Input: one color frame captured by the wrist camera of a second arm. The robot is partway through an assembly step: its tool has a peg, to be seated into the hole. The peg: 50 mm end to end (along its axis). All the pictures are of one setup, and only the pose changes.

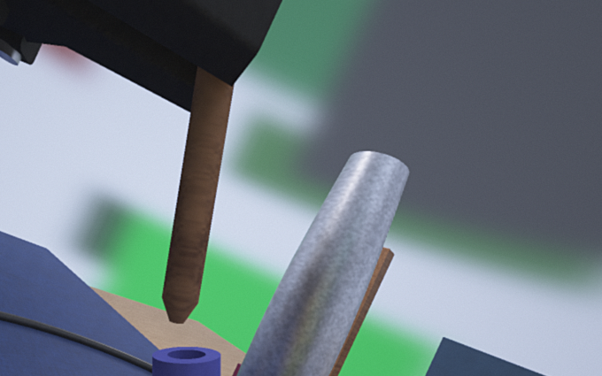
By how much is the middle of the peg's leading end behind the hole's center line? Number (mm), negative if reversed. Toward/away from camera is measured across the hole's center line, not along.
-0.2
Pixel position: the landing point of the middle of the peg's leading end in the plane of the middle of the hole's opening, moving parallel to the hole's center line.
(176, 354)
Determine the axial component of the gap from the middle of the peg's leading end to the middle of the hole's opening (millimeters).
4.6

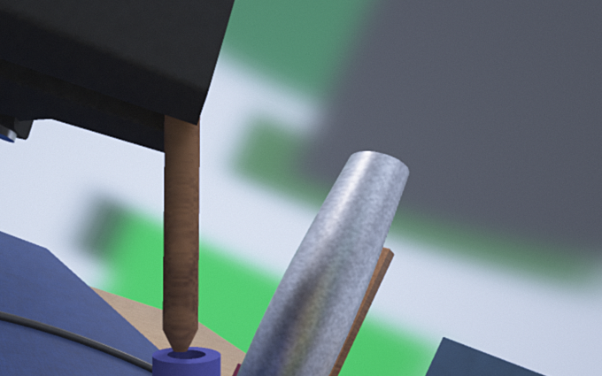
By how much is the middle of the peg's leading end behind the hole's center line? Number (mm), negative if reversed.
+1.6
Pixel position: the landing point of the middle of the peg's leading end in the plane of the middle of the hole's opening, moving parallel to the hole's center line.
(180, 351)
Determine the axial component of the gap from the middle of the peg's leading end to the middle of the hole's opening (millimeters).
0.2
